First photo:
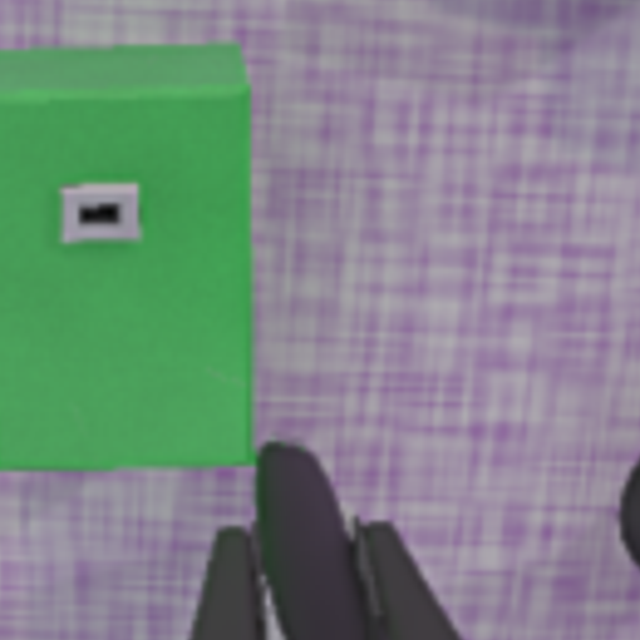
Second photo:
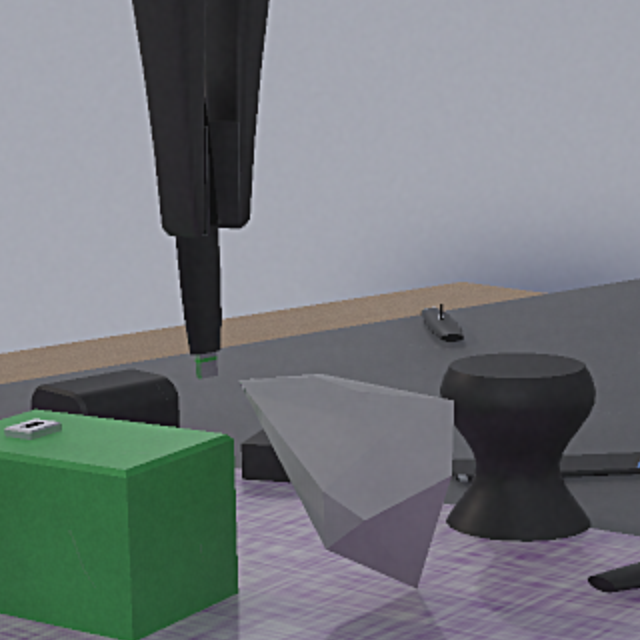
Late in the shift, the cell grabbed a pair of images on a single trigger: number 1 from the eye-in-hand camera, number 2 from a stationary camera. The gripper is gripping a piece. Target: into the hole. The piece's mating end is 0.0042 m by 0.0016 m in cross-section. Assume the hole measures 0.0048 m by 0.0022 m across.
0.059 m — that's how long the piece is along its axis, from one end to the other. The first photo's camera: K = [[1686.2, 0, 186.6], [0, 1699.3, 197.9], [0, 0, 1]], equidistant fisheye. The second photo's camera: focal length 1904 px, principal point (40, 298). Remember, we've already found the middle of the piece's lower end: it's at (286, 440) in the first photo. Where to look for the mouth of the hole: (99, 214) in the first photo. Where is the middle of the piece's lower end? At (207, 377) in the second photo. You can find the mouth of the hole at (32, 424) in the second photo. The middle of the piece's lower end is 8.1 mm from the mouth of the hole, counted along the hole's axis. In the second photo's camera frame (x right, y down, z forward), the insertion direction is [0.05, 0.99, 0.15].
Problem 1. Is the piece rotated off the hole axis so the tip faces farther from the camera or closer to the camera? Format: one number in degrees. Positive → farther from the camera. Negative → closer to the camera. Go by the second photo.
-2
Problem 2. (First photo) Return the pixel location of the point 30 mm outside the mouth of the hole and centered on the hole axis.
(88, 289)
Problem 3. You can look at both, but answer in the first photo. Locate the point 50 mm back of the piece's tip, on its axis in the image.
(320, 618)
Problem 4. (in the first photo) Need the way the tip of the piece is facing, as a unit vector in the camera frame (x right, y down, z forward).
[-0.01, -0.21, 0.98]
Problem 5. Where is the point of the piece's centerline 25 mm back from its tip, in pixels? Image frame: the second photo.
(198, 252)
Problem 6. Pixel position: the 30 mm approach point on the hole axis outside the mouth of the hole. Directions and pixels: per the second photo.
(26, 276)
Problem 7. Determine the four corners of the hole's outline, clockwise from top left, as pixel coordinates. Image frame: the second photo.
(21, 426), (36, 421), (44, 422), (29, 427)
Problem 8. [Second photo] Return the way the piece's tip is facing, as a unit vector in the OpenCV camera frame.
[0.08, 0.99, 0.12]
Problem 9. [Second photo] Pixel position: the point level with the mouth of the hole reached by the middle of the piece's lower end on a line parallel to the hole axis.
(208, 417)
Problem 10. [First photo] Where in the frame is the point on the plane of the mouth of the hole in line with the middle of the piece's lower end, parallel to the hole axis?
(281, 415)
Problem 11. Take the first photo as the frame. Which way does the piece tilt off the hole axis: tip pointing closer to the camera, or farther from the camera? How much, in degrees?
Farther, 3°
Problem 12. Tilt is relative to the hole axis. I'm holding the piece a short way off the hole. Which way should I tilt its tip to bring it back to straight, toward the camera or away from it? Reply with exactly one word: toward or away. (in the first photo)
toward
